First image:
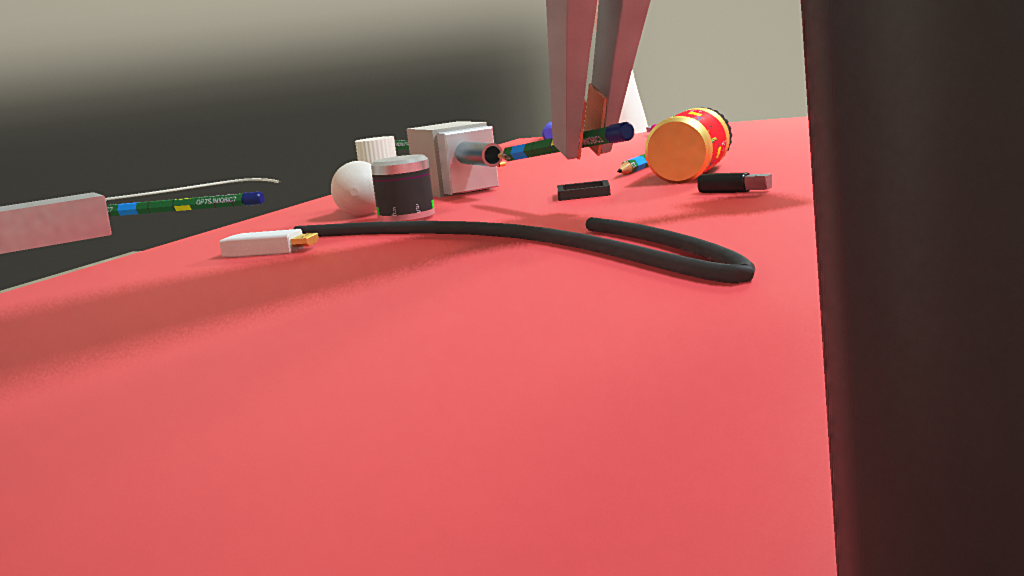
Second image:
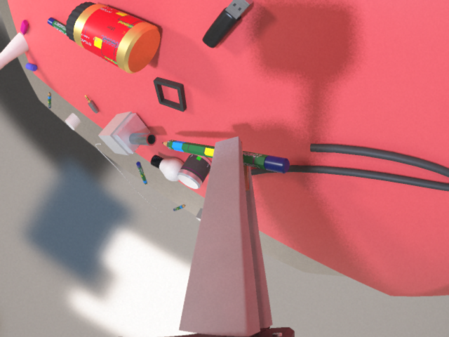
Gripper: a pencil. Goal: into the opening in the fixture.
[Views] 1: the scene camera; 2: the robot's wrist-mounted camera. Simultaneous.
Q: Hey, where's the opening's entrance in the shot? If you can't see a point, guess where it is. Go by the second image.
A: [151, 139]
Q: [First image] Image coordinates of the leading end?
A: [497, 156]
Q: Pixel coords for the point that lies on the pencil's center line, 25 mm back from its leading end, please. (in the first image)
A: [517, 152]
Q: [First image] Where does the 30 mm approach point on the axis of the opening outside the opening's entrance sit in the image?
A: [515, 156]
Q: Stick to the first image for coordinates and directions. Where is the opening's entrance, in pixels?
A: [492, 155]
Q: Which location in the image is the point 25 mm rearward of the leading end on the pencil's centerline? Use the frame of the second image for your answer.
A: [175, 145]
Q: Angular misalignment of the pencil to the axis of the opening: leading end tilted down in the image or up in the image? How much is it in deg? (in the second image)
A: 3° up
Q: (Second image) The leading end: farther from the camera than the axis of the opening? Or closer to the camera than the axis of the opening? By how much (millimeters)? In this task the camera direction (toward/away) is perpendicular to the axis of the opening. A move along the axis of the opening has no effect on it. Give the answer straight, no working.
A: 3.2 mm farther
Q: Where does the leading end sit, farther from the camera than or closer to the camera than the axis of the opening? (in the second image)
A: Farther
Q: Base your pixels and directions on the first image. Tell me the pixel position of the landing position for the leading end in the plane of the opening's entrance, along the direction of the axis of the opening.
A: [485, 155]
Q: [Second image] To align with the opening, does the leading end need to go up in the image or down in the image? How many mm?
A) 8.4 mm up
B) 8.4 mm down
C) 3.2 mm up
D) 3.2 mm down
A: C
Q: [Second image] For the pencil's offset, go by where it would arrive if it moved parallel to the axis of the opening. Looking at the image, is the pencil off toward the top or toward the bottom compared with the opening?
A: It's off toward the bottom of the image.
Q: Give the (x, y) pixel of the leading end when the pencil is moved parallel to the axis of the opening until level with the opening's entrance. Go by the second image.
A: [153, 142]
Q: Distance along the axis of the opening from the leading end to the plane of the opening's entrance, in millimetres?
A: 15.9 mm
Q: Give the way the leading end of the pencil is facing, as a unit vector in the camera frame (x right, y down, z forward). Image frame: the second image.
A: [-0.75, -0.17, 0.64]
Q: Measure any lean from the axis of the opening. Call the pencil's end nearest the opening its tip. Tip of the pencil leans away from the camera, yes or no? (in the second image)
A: Yes
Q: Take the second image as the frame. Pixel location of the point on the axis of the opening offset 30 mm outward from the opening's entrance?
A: [168, 139]
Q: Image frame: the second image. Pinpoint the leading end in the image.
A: [162, 142]
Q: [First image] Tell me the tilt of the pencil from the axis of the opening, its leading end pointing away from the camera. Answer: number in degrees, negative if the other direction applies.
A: -1
